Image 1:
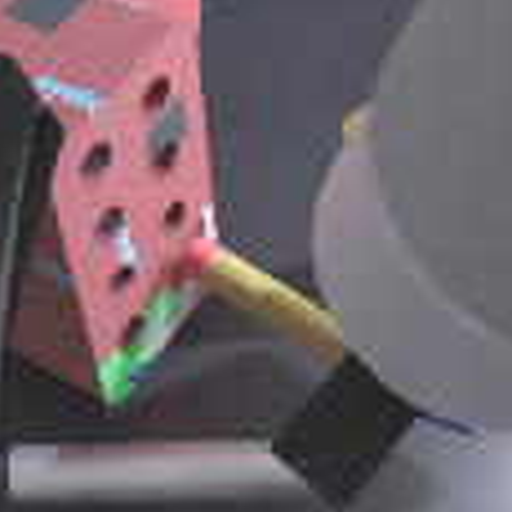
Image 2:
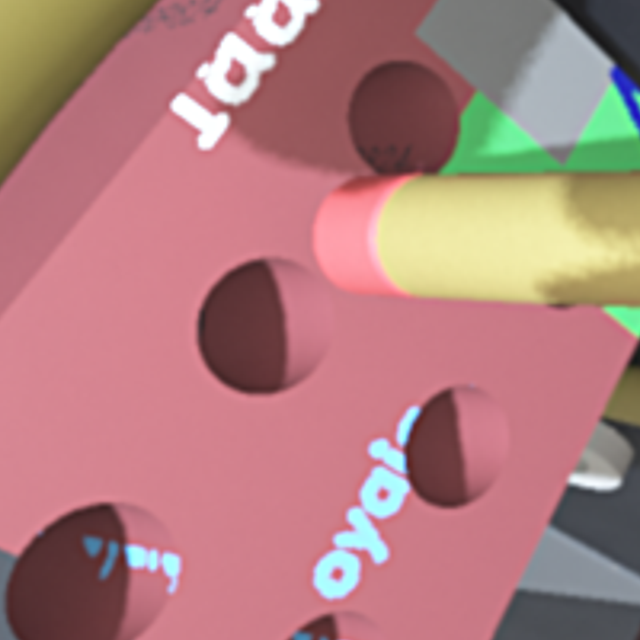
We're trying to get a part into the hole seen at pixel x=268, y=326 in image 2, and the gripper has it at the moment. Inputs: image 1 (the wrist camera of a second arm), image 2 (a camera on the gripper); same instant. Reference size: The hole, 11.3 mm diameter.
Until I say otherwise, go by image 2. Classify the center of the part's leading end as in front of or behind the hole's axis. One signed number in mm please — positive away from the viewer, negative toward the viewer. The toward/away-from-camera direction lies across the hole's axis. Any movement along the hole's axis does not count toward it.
5.3
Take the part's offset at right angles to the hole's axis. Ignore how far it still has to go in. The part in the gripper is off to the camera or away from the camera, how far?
Away from the camera, 5.3 mm.
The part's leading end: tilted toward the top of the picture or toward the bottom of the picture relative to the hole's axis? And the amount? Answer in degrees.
Up, 2 degrees
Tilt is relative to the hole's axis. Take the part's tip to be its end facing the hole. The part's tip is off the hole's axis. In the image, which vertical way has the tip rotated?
Up
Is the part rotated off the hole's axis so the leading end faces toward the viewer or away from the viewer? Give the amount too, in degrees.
Toward, 4 degrees
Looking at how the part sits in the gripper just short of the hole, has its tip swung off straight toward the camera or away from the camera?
Its tip has swung 4° toward the camera.
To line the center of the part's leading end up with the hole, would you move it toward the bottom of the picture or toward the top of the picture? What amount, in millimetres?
Down, 7.5 mm
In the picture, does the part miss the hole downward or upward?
It misses upward in the picture.
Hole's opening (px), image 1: [172, 221]
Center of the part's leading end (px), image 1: [188, 251]
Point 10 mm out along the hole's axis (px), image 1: [206, 238]
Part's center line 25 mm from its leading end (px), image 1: [269, 301]
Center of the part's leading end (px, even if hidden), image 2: [362, 234]
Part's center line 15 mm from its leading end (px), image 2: [485, 236]
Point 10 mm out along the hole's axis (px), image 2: [337, 327]
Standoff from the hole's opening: 4.3 mm
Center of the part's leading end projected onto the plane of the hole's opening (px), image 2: [333, 235]
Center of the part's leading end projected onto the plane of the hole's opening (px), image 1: [174, 244]
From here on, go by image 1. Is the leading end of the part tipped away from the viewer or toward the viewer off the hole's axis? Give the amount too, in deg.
Away, 2 degrees
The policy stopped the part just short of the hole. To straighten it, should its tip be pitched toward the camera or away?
Its tip should be pitched toward the camera.
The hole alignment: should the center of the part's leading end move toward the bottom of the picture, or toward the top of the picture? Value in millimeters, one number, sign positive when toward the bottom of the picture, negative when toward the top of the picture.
-4.9
